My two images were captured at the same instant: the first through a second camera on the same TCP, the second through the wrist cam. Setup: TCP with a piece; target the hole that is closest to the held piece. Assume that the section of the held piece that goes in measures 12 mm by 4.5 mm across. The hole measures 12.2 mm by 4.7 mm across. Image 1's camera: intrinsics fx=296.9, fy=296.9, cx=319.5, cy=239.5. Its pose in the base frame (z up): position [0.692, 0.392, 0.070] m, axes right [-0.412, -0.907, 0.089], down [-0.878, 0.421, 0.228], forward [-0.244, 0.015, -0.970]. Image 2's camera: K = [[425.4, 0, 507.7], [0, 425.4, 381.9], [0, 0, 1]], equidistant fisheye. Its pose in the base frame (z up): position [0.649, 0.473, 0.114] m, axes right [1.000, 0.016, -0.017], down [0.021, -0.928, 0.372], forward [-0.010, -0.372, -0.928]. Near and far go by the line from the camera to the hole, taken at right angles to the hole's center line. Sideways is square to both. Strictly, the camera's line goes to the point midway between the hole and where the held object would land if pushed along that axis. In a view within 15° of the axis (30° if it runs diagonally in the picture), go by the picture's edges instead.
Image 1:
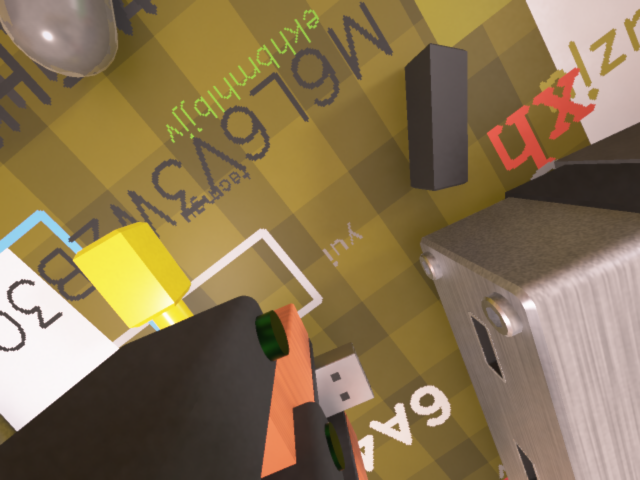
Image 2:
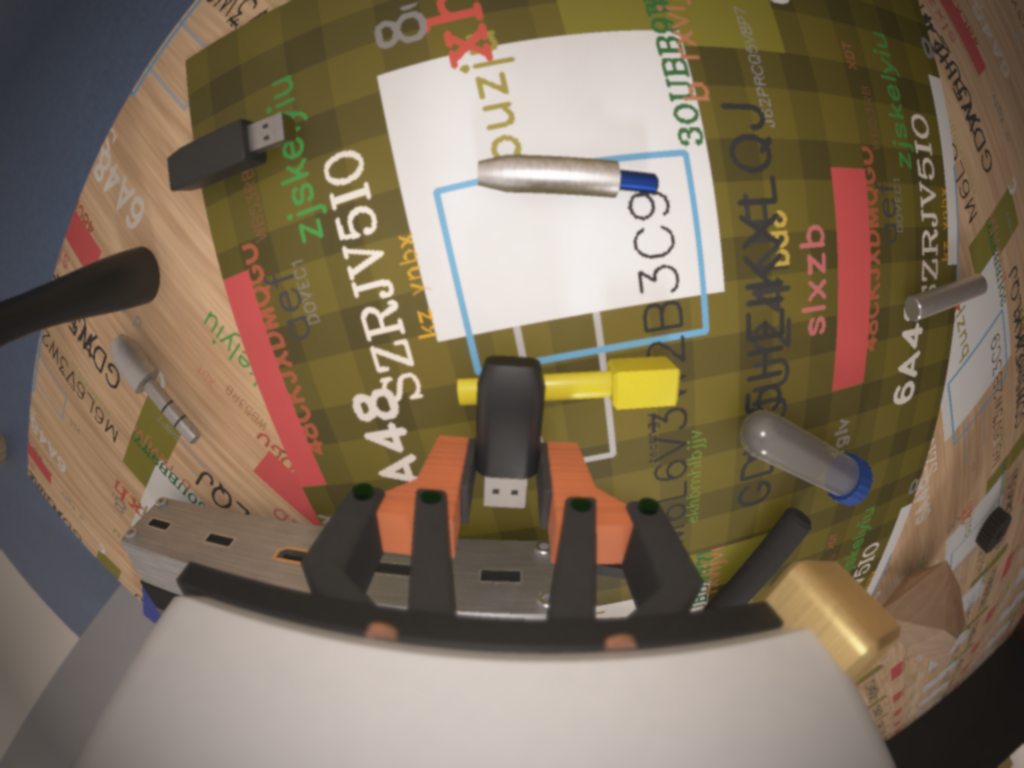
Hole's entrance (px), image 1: (486, 346)
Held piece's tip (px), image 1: (363, 369)
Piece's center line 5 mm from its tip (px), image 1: (341, 378)
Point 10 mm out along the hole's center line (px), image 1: (438, 368)
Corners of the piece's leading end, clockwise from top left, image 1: (351, 340), (369, 383), (375, 398), (355, 353)
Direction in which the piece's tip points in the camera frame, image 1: [0.92, -0.39, -0.01]
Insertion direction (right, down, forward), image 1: [0.91, -0.42, -0.02]
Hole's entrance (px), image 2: (500, 576)
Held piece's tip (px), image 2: (504, 502)
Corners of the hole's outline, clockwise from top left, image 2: (481, 570), (520, 571), (520, 582), (480, 580)
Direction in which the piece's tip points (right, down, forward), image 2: [-0.05, 0.93, 0.37]
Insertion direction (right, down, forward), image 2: [-0.02, 0.93, 0.37]
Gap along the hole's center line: 0.0237 m
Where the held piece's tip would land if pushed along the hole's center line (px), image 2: (503, 559)
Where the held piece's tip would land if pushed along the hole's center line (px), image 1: (463, 323)

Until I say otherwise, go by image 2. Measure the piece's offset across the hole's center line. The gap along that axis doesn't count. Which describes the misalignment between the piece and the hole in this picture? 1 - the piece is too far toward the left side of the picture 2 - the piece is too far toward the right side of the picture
2

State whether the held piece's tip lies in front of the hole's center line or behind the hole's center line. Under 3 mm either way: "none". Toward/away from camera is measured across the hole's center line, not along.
Behind

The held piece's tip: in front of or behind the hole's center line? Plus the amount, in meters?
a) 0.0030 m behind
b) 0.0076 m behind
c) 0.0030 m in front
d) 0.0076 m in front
b

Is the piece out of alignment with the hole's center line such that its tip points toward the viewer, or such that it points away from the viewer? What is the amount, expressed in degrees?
0 deg

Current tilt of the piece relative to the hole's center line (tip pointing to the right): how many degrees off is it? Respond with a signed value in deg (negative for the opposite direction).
-2

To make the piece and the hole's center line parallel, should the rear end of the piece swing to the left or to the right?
Left
